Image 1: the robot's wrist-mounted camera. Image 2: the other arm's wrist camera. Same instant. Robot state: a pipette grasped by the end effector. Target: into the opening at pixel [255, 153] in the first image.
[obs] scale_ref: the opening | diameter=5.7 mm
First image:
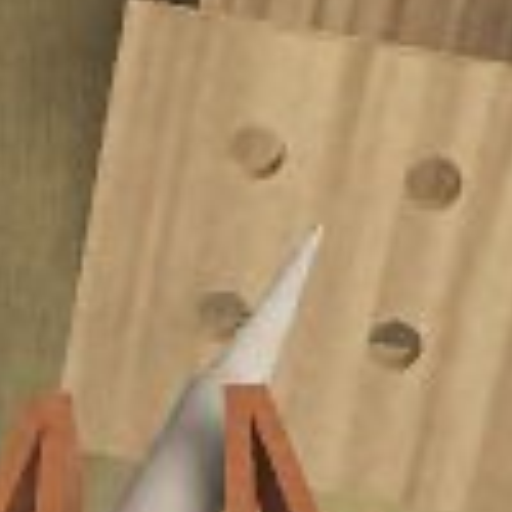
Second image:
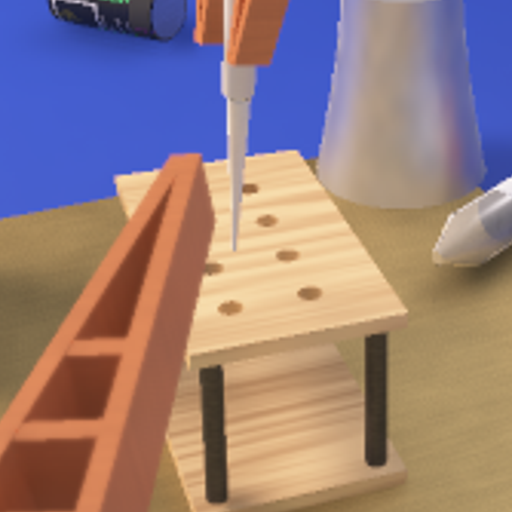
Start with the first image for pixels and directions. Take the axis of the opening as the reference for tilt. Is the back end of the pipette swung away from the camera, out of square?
No

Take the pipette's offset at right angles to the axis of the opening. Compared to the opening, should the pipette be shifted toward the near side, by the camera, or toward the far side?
Toward the near side, 5 mm.

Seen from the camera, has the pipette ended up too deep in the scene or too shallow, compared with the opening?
Too deep

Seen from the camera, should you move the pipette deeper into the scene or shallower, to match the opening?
Shallower

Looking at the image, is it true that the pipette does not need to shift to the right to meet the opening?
Yes

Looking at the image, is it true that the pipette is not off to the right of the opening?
No

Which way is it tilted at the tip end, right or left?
right
